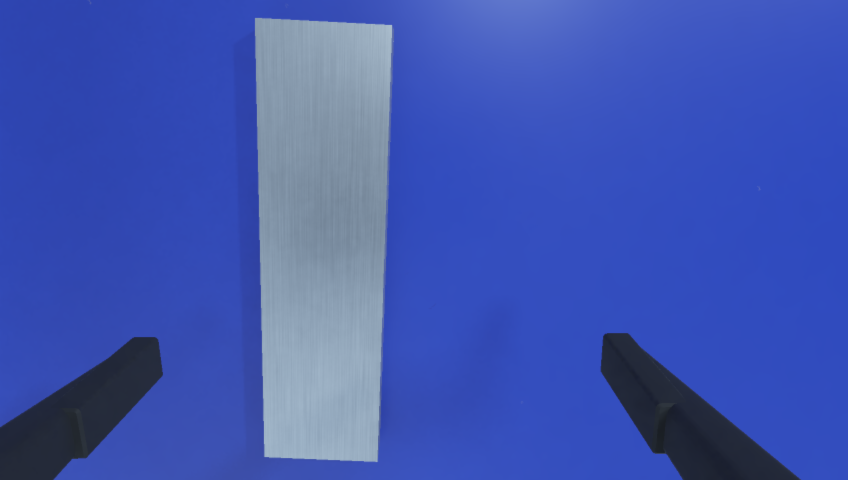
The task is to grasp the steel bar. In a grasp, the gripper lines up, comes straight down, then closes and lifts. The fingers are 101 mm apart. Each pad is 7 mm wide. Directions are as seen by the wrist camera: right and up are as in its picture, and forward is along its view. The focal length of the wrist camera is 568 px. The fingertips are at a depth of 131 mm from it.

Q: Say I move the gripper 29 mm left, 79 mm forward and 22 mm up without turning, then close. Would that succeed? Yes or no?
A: Yes

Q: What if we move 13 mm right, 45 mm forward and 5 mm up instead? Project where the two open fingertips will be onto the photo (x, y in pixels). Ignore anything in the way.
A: [269, 309] and [596, 306]

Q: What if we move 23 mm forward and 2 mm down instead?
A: [201, 346] and [574, 343]

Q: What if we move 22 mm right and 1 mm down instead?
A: [256, 360] and [696, 356]
